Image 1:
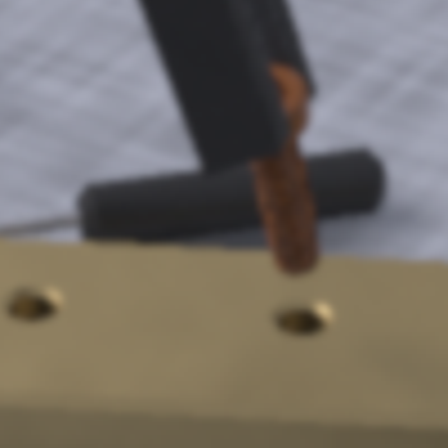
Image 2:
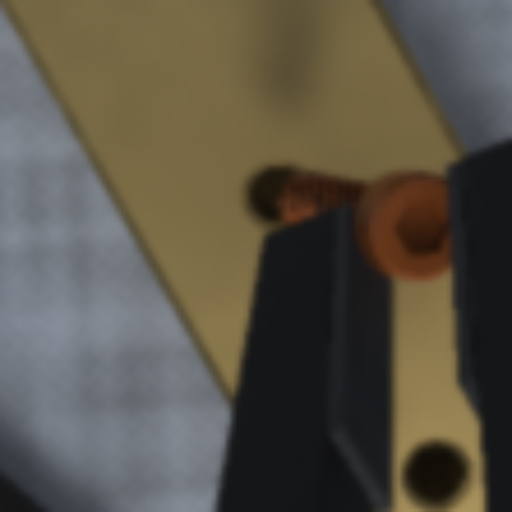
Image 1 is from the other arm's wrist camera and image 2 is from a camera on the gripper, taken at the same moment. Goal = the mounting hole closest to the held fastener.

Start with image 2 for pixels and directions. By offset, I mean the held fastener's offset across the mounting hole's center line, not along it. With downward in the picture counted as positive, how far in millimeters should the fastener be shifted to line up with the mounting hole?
+1 mm
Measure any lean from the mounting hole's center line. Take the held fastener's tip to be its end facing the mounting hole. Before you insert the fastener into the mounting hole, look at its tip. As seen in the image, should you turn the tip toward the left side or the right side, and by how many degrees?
The right side, 19 degrees
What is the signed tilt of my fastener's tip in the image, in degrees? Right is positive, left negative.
-19°
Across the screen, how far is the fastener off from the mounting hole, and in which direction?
3 mm to the right
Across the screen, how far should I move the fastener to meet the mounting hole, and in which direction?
3 mm to the left
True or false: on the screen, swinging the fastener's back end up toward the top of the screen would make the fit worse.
True
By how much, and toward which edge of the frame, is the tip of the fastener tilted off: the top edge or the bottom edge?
2° toward the bottom edge
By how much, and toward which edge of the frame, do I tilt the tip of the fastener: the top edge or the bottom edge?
2° toward the top edge
